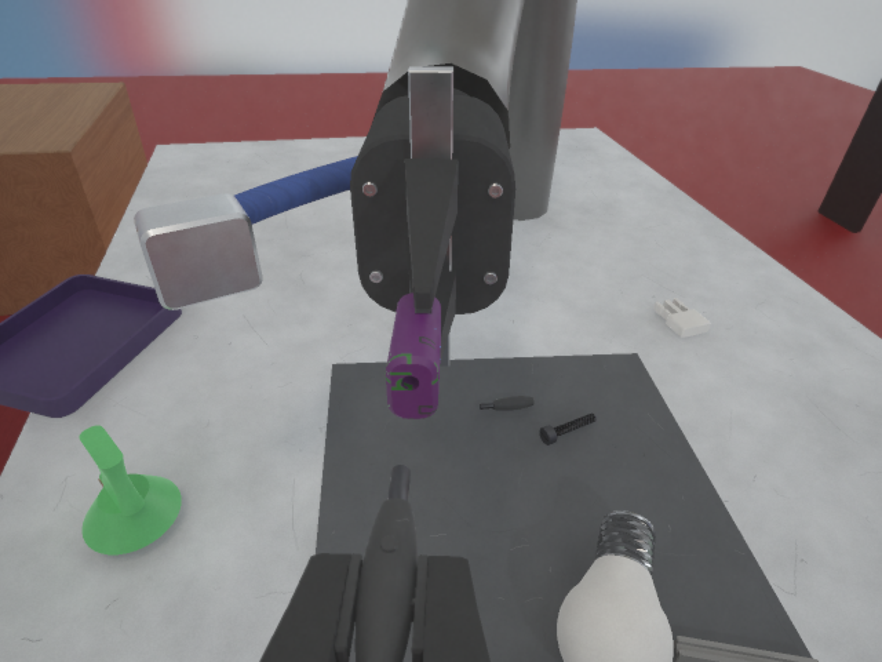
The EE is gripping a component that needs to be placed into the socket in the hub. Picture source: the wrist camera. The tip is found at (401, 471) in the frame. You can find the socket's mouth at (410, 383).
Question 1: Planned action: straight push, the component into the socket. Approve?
Yes. It's lined up and straight, so slide it straight in.

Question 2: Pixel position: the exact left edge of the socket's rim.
(401, 382)

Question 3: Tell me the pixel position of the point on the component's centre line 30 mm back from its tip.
(382, 632)

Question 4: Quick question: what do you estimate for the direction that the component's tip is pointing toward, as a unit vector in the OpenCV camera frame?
[0.02, -0.52, 0.85]

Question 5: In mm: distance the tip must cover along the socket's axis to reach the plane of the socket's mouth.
26 mm

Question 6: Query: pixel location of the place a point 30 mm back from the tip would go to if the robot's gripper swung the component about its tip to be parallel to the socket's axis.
(382, 632)

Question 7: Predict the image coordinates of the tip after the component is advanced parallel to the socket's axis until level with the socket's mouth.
(410, 383)
